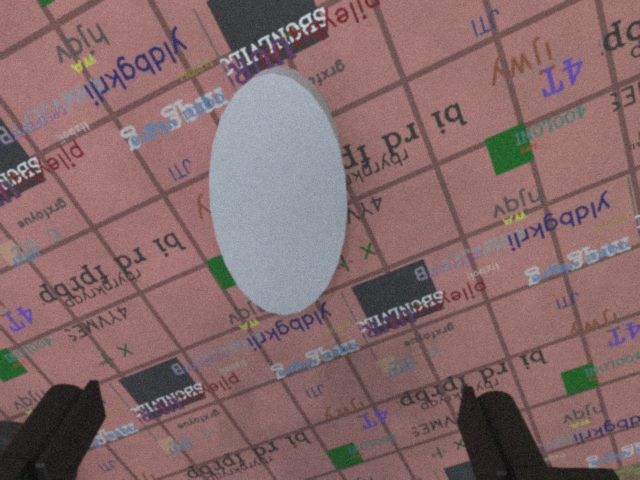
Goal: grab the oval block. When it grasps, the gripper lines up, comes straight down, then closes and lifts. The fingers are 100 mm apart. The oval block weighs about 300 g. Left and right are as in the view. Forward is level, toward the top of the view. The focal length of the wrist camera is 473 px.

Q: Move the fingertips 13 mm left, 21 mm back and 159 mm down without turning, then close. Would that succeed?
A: Yes.

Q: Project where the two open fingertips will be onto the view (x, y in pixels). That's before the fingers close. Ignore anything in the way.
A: [199, 235] and [364, 237]

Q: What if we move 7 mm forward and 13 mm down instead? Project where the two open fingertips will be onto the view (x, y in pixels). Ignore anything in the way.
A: [116, 347] and [451, 353]

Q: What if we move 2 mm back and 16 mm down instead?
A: [126, 366] and [445, 371]
